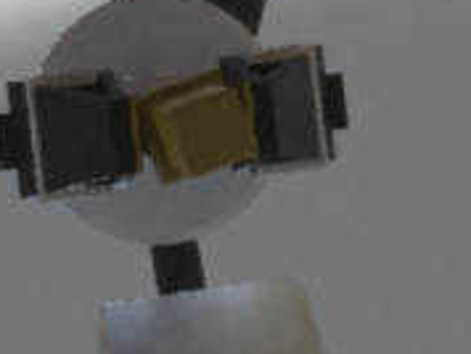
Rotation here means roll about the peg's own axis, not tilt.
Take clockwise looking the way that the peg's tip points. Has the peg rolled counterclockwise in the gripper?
No
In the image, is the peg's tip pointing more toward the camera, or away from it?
Toward
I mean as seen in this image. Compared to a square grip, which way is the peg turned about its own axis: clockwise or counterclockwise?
Counterclockwise
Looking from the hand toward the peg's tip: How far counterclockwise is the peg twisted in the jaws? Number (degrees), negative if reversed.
-14
